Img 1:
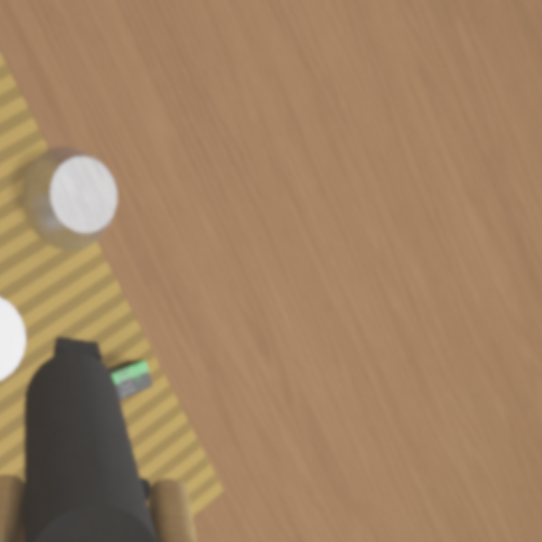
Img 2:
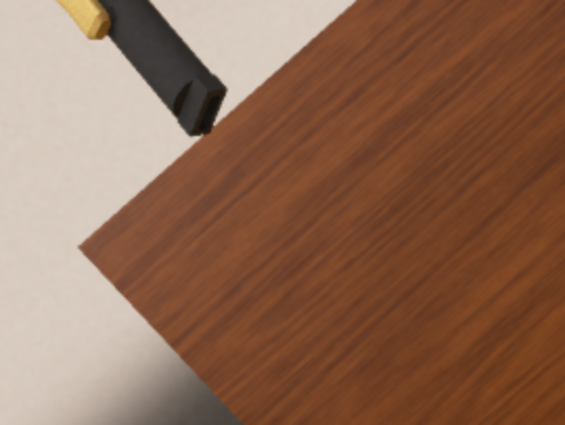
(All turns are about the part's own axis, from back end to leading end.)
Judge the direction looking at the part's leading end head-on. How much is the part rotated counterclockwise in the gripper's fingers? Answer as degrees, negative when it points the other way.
8.9
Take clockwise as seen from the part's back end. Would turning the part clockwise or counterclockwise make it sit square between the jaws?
counterclockwise
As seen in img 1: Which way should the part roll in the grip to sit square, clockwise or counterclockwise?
counterclockwise
